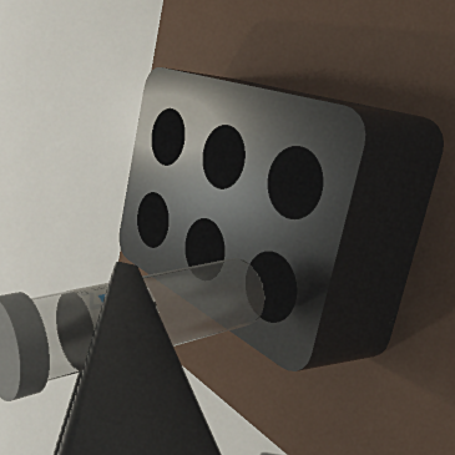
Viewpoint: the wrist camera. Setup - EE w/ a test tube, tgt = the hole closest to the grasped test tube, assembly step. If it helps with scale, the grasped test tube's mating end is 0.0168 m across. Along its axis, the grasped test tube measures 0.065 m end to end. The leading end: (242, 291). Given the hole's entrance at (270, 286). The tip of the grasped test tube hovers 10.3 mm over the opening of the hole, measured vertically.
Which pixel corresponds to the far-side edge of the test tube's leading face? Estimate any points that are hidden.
(222, 292)
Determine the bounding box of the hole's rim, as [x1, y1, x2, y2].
[245, 251, 296, 322]
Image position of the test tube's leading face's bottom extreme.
(248, 321)
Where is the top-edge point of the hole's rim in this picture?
(265, 251)
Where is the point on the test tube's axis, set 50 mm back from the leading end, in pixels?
(65, 332)
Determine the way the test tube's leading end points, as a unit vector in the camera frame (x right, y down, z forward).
[0.83, -0.09, 0.55]
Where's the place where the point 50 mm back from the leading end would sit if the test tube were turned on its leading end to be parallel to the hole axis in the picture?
(62, 306)
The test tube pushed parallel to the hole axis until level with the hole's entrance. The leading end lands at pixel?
(272, 288)
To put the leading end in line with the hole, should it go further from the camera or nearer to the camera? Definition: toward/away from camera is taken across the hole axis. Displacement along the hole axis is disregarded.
further
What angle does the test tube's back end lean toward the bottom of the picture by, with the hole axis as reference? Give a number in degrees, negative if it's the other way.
6
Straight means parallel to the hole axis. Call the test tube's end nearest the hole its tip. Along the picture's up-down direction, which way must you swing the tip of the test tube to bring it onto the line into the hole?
Downward
